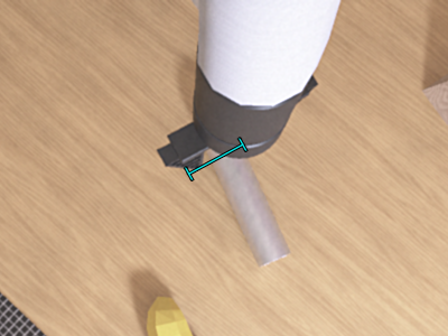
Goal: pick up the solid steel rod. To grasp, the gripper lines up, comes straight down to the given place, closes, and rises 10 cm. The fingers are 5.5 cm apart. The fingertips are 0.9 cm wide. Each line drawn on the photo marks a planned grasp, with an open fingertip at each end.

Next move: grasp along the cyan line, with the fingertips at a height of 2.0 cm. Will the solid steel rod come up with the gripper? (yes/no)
no
